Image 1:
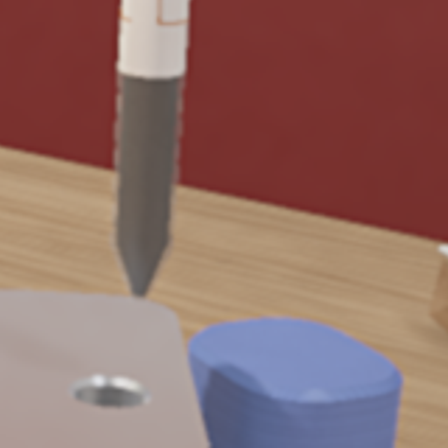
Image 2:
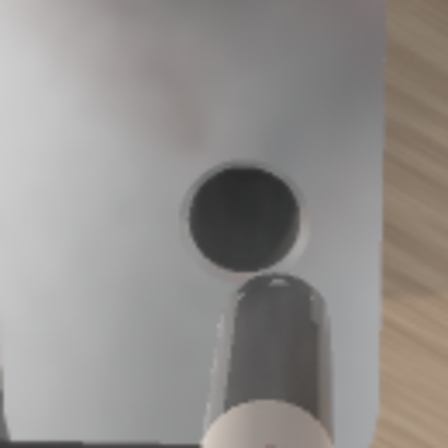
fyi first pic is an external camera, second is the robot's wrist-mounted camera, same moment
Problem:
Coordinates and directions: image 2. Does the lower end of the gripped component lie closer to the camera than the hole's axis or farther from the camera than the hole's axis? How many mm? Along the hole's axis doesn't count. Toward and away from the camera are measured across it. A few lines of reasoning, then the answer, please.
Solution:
Image 2: tip at (277, 291), hole at (244, 223)
Image 1: tip at (138, 299), hole at (109, 392)
Let g be the gap along the axis, d the offset away from image 2's camera, and s the offset to the right in image 2
s ≈ 3.6 mm
In image 2 it looks 6.8 mm out along the axis: 0.32 g + 0.95 d - 0.03 s = 6.8
In image 1 it looks 16.3 mm out along the axis: 0.93 g - 0.36 d + 0.02 s = 16.3
Solving: g = 17.9 mm, d = 1.2 mm
Answer: Farther, 1.2 mm

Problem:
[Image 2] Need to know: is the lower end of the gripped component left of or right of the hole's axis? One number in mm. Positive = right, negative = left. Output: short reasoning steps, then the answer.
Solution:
Tip at (277, 291), hole at (244, 223)
Gap along the axis ≈ 17.8 mm
Pushed straight in, it lands at (277, 234)
Its miss has a component of 32.6 px right
Scale that way ≈ 9.02 px/mm
Offset = 32.6 / 9.02 = 3.6 mm
Answer: +3.6

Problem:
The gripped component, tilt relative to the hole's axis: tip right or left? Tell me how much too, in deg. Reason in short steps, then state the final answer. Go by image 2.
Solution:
Tip at (277, 291)
30 mm back along its center line: (270, 411)
If it were straight, that would be at (279, 418)
The difference has a component of 9.5 px left
At about 11.82 px/mm, that's 9.5 / 11.82 = 0.8 mm
Its rear end leans asin(0.8 / 30) = 2° that way, so its tip points right
Answer: Right, 2°

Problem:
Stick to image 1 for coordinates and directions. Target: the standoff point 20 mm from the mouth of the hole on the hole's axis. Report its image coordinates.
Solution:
(118, 283)

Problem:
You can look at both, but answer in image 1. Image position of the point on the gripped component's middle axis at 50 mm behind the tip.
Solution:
(155, 9)

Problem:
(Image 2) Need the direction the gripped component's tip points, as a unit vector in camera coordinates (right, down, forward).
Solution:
[-0.01, -0.35, 0.94]

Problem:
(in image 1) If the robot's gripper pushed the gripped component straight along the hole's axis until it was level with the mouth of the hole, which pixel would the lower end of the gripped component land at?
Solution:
(130, 396)

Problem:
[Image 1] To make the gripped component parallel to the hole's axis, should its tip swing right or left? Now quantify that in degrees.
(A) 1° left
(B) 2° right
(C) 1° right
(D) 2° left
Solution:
D
